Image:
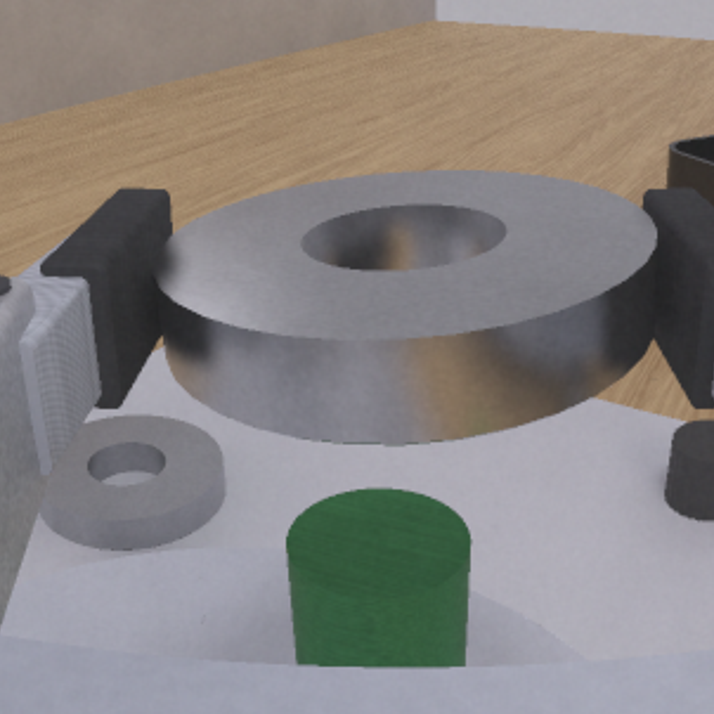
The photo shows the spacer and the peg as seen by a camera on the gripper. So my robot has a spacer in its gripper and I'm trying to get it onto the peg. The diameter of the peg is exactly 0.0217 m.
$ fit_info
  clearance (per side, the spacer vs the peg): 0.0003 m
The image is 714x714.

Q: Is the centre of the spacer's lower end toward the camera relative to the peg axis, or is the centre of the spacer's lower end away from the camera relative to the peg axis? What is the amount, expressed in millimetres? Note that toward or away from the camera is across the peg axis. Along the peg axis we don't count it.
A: away, 5.7 mm

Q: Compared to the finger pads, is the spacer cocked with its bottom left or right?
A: right

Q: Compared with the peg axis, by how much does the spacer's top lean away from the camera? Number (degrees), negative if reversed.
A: +1.4

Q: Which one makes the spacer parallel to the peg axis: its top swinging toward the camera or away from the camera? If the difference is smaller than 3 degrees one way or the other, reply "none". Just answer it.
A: none

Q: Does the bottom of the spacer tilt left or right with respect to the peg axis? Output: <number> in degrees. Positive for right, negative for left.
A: +3.7

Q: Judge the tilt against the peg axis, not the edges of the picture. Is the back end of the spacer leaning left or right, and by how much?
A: Left, 3.7°
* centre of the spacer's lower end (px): (409, 321)
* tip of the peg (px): (378, 539)
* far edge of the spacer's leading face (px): (406, 243)
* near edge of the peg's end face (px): (377, 598)
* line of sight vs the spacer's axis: 66.5 degrees
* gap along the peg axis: 26.3 mm
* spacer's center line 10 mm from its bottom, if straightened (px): (409, 236)
